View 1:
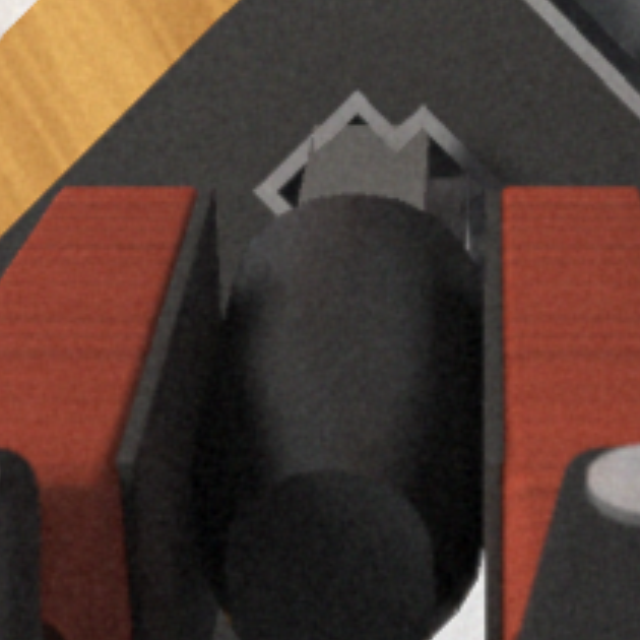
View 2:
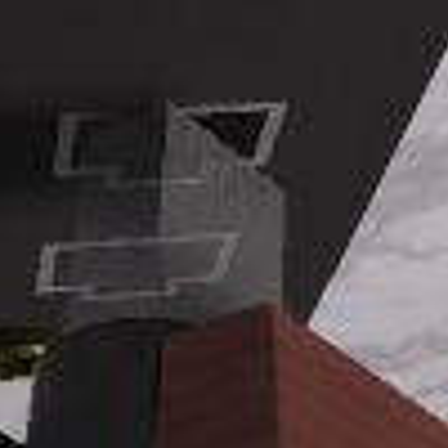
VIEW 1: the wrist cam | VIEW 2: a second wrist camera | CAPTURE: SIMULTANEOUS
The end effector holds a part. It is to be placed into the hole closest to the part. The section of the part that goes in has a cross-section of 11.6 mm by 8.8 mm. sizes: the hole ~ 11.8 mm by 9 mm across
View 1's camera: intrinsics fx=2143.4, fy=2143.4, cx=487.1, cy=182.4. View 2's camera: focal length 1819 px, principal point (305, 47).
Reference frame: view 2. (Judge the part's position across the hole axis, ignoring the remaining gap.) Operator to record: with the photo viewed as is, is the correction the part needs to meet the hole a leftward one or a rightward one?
Leftward
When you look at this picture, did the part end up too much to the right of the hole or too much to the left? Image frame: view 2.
right
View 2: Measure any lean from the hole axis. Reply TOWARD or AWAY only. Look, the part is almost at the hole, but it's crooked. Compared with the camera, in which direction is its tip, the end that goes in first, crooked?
AWAY
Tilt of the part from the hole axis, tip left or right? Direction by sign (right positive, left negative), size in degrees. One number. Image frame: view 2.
9
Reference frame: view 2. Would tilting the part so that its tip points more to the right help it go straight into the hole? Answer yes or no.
no
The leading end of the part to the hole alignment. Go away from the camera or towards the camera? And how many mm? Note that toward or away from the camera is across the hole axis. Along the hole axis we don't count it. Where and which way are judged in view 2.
0.2 mm towards
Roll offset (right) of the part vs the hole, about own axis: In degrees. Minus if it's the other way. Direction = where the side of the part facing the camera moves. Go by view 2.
45
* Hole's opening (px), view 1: (386, 223)
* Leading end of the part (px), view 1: (373, 215)
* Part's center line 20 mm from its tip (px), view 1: (354, 380)
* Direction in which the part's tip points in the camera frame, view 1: [0.00, -0.40, 0.92]
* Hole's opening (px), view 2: (168, 139)
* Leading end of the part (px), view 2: (186, 161)
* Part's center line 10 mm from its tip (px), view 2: (177, 303)
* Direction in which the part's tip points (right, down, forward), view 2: [0.02, -0.80, 0.61]
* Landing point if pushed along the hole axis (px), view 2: (183, 139)
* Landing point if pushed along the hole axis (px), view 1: (376, 210)
